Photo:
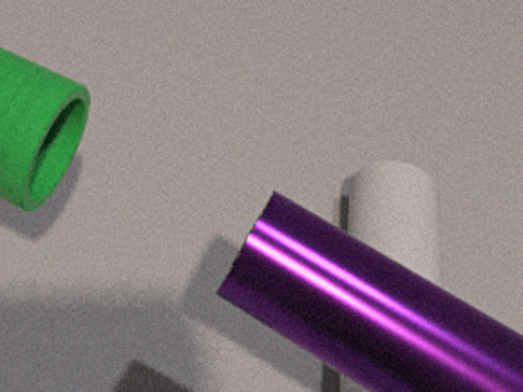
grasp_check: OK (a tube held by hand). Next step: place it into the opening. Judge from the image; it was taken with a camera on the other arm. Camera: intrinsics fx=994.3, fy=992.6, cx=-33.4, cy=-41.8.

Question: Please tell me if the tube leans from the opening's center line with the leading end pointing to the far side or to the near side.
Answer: near side

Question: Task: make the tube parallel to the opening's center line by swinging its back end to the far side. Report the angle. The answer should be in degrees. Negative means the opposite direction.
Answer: -6.1
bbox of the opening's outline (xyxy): [29, 97, 84, 200]
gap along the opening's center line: 39 mm

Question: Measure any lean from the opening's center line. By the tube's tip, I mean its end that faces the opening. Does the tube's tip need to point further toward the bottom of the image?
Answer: Yes

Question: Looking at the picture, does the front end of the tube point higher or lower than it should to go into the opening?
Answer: higher
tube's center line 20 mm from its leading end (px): [349, 305]
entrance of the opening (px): [57, 149]
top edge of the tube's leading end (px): [274, 189]
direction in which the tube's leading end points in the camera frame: [-0.82, -0.46, 0.34]
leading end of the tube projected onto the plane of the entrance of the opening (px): [58, 148]
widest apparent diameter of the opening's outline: 112 px
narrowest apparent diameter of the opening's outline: 32 px
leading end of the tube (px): [245, 241]
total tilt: 8.1°
